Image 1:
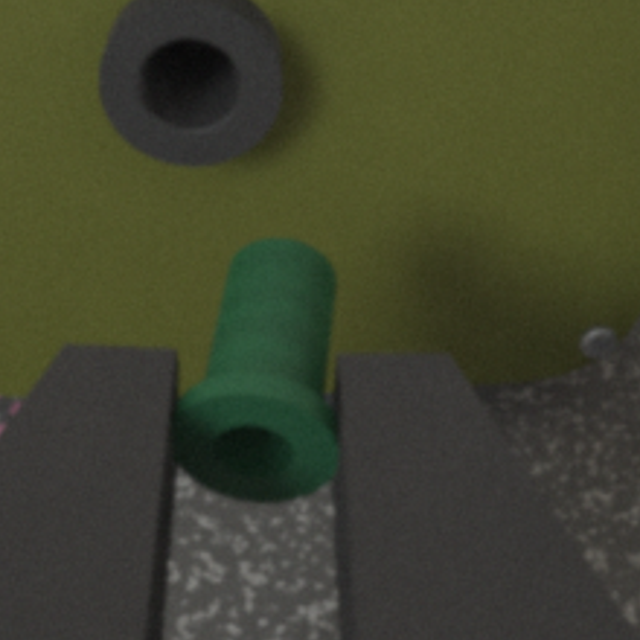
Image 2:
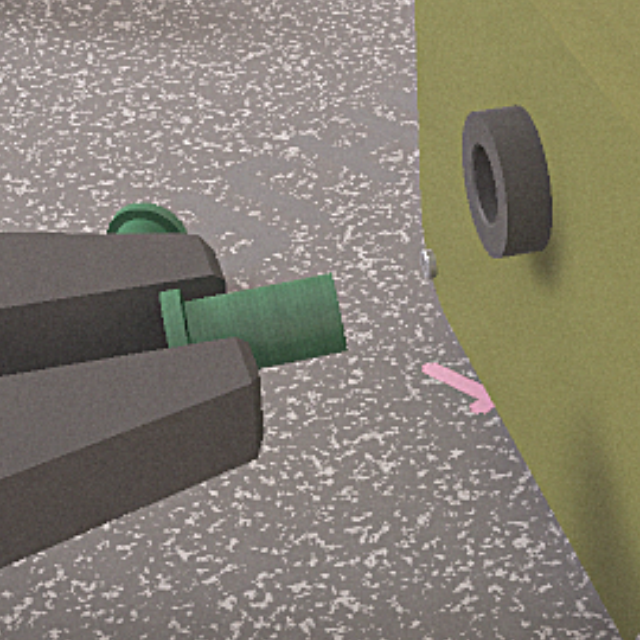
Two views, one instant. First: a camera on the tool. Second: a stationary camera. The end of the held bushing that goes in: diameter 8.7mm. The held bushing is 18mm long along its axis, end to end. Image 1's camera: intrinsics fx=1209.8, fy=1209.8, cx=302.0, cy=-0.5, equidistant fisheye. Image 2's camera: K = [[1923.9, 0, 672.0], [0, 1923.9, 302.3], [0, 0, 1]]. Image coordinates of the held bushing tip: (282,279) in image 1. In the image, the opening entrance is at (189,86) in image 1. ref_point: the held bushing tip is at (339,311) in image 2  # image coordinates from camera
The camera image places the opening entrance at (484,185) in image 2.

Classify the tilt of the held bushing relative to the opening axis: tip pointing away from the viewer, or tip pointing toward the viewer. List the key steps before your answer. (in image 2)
If it were straight, the held bushing would be seen about 80° from end-on
It's seen about 89° from end-on
Its tail end leans 89 - 80 = 9° away from the viewer, so its tip points toward the viewer
=> Toward
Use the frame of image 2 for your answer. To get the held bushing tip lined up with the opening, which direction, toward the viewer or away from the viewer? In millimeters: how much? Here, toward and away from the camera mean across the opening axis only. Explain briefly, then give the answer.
Image 2: tip at (339,311), opening at (484,185)
Image 1: tip at (282,279), opening at (189,86)
Let g be the gap along the axis, d the offset away from image 2's camera, and s the offset downward in image 2
s ≈ 11.1 mm
In image 2 it looks 17.7 mm out along the axis: 0.97 g + 0.26 d - 0.01 s = 17.7
In image 1 it looks 9.5 mm across the axis (right is positive): -0.71 d + 0.7 s = 9.5
Solving: g = 19.0 mm, d = -2.4 mm
=> Away, 2.4 mm
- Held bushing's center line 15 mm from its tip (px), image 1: (259,418)
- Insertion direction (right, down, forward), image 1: [-0.02, -0.38, 0.93]
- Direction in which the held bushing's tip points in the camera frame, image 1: [0.10, -0.48, 0.87]
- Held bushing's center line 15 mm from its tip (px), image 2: (200,340)
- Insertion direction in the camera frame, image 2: [0.92, -0.17, 0.34]
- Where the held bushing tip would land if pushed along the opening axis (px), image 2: (506,281)
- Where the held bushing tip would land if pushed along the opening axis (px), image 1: (281,161)
